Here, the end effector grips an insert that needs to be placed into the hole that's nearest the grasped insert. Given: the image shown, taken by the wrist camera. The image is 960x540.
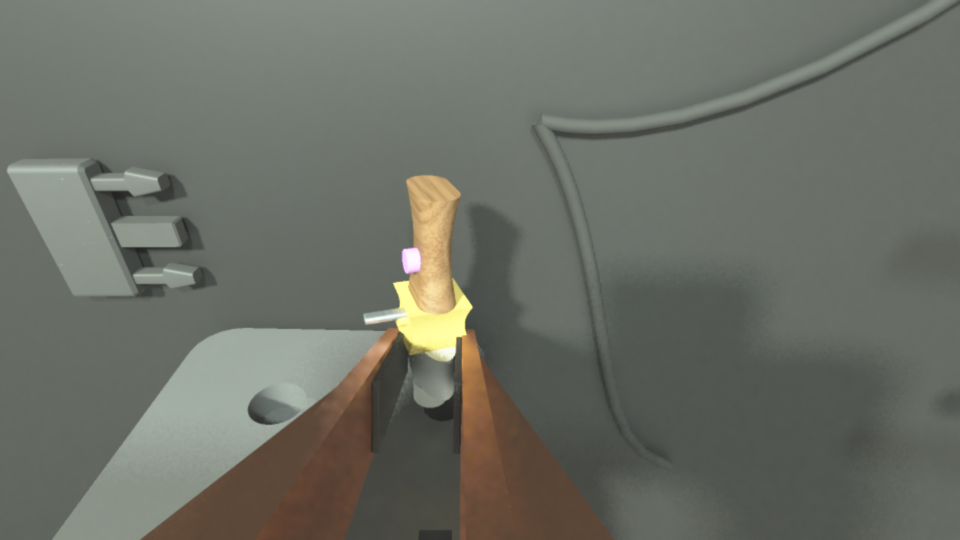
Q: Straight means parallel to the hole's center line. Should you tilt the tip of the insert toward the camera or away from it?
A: away
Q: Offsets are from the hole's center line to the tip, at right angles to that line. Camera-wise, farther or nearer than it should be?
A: Nearer
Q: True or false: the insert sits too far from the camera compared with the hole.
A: False
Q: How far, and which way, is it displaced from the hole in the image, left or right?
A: 3.2 mm left
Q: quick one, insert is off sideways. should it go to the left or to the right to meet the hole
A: to the right
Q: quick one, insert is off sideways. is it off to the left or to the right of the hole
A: to the left
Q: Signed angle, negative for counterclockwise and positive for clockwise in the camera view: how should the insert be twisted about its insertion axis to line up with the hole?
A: 20°
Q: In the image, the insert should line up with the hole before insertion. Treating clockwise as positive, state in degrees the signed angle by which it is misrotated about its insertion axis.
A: -20°
